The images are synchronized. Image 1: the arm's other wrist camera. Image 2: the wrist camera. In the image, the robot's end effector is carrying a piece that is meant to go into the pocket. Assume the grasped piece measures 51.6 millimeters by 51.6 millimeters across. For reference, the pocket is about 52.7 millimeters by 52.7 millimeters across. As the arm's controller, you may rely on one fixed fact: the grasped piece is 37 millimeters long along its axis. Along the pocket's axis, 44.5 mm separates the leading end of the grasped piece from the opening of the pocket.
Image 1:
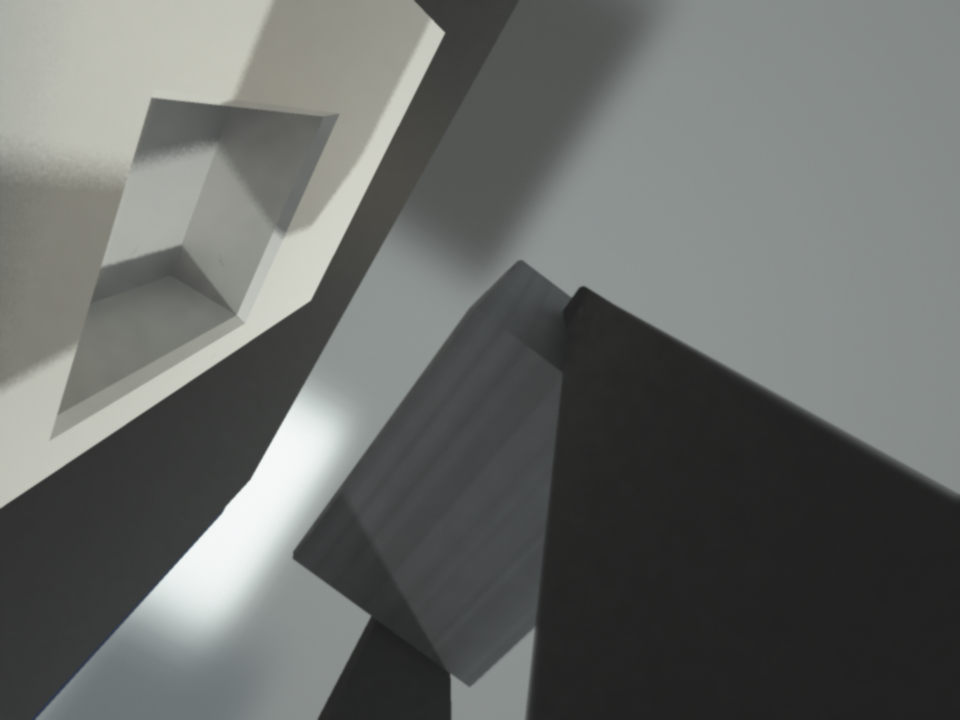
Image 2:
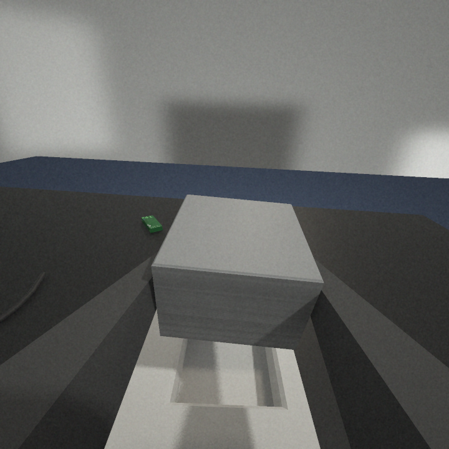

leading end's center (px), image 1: (422, 384)
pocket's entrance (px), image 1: (217, 251)
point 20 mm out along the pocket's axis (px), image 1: (313, 310)
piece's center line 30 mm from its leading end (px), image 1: (548, 478)
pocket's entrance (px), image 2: (226, 349)
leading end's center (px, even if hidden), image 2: (230, 291)
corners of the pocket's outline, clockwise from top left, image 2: (188, 312), (266, 315), (282, 404), (169, 399)
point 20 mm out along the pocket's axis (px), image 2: (228, 324)
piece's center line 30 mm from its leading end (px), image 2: (236, 240)
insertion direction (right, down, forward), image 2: [-0.03, 0.90, 0.43]
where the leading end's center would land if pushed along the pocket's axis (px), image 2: (226, 353)
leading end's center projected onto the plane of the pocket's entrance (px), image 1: (210, 254)

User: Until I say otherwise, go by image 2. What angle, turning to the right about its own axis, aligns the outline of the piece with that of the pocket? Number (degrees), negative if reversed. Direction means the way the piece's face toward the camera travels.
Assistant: 2

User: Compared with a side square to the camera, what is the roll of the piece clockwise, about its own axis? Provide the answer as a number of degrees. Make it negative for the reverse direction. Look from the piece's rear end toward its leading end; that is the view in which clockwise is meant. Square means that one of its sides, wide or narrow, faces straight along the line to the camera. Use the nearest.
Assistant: -3

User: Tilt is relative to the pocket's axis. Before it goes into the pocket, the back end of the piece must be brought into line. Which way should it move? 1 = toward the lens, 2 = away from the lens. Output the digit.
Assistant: 2

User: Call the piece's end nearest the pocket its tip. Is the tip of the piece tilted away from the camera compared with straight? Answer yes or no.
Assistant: yes

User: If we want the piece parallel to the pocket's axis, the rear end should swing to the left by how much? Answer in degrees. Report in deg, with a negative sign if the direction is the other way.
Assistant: 3

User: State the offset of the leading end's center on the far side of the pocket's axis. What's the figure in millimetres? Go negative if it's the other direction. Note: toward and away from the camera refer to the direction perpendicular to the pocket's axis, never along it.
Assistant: -2.0
